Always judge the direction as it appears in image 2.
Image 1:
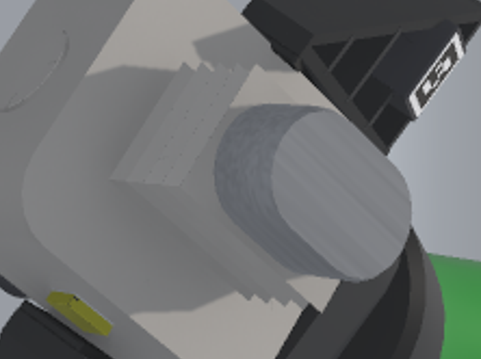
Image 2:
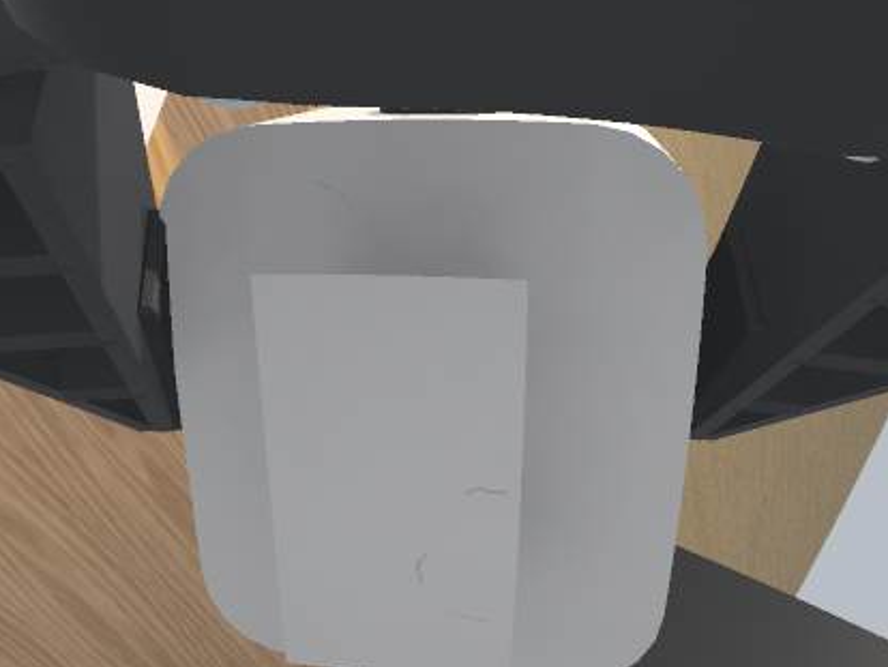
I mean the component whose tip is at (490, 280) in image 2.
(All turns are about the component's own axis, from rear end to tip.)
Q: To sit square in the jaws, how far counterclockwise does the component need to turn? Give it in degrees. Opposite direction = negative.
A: -3
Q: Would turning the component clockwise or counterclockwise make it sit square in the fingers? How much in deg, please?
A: 3° clockwise
